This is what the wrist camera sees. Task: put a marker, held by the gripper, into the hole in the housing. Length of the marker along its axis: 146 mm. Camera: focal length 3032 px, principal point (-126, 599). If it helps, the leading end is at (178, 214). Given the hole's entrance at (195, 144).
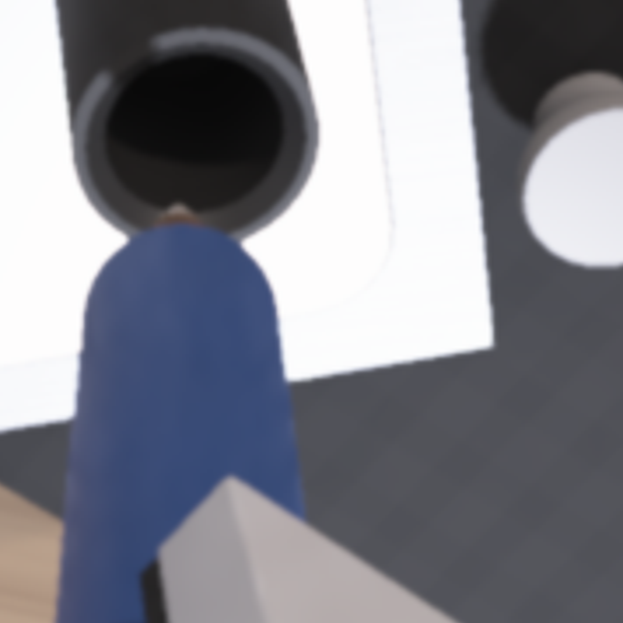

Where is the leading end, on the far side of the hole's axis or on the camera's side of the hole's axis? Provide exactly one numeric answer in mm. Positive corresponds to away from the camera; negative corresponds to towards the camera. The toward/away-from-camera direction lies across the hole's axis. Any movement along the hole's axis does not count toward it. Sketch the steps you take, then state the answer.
Leading end at (178, 214), hole at (195, 144)
Gap along the axis ≈ 4.9 mm
Pushed straight in, it lands at (173, 187)
Its miss has a component of 38.0 px away from the camera
Scale that way ≈ 9.86 px/mm
Offset = 38.0 / 9.86 = 3.9 mm
Answer: 3.9
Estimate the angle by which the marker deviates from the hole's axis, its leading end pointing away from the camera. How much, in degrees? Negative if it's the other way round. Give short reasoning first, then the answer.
If it were straight, the marker would be seen about 30° from end-on
It's seen about 15° from end-on
Its tail end leans 30 - 15 = 15° towards the camera, so its leading end points away from the camera
Answer: 15
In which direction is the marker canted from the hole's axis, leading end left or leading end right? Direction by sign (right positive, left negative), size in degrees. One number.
2
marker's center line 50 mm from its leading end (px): (181, 392)
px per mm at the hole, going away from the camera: 10.0
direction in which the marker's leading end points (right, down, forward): [0.09, -0.38, 0.92]
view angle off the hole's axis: 29 deg
